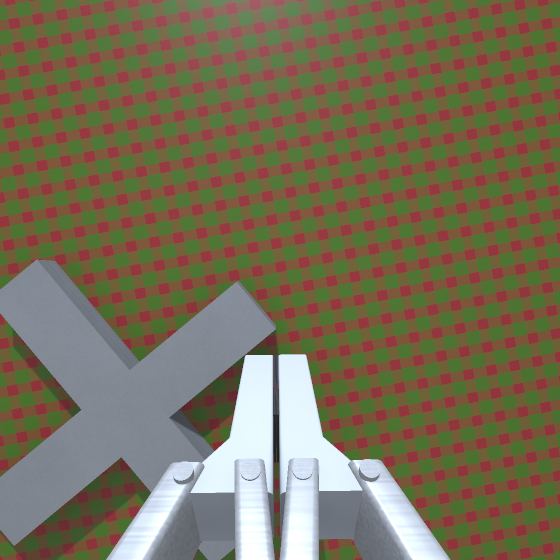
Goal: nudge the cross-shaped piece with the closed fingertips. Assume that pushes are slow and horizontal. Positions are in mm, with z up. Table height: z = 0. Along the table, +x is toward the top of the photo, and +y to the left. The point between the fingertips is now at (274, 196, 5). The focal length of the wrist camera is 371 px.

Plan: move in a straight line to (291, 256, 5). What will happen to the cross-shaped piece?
It slides, and turns counterclockwise by about 45° (seen from above).

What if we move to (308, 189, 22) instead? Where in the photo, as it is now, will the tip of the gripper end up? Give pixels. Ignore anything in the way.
(299, 280)
